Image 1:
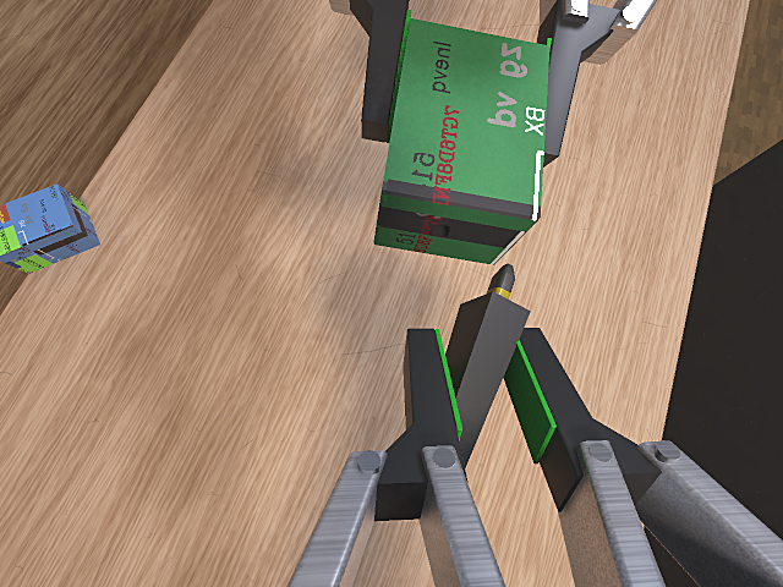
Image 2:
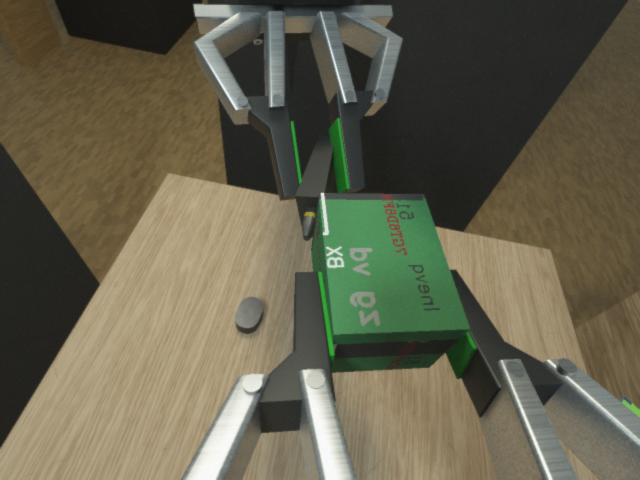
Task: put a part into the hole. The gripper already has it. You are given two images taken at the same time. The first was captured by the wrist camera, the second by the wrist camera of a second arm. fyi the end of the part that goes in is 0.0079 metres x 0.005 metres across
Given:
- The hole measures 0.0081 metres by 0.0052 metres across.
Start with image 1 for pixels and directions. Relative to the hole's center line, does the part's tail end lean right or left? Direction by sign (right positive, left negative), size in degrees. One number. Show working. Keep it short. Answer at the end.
Tip at (507, 266)
30 mm back along its center line: (476, 355)
If it were straight, that would be at (500, 362)
The difference has a component of 25.4 px left
At about 3.54 px/mm, that's 25.4 / 3.54 = 7.2 mm
Its tail end leans asin(7.2 / 30) = 14° that way, so its tip points right
Answer: -14
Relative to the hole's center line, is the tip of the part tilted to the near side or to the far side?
Far side
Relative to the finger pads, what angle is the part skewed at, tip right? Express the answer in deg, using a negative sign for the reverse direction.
+24
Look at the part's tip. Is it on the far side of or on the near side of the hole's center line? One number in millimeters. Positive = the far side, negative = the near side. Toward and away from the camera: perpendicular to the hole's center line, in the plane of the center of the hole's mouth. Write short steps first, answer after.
Image 1: tip at (507, 266), hole at (439, 231)
Image 2: tip at (305, 238), hole at (368, 220)
Let g be the gap along the axis, d the offset away from image 1's camera, and s the offset to the right in image 1
s ≈ 20.4 mm
In image 1 it looks 8.3 mm out along the axis: 0.91 g + 0.42 d - 0.04 s = 8.3
In image 2 it looks -1.9 mm out along the axis: 0.78 g - 0.52 d + 0.34 s = -1.9
Solving: g = 1.3 mm, d = 18.9 mm
Answer: +18.9
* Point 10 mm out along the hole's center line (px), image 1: (435, 264)
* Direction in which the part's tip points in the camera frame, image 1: [0.38, -0.88, 0.29]
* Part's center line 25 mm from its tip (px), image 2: (316, 196)
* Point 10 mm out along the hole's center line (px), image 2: (364, 202)
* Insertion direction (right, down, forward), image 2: [0.08, 0.80, -0.59]
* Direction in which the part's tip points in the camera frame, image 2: [-0.17, 0.78, -0.60]
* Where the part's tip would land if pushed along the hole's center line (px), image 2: (306, 240)
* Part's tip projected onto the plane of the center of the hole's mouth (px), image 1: (508, 262)
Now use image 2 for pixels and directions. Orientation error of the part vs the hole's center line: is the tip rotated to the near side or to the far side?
Near side
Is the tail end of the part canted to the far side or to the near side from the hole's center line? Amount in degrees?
3 degrees to the far side
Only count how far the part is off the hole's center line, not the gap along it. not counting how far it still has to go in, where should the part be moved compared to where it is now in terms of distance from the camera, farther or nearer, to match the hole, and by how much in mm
nearer, 7.9 mm
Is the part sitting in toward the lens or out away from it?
out
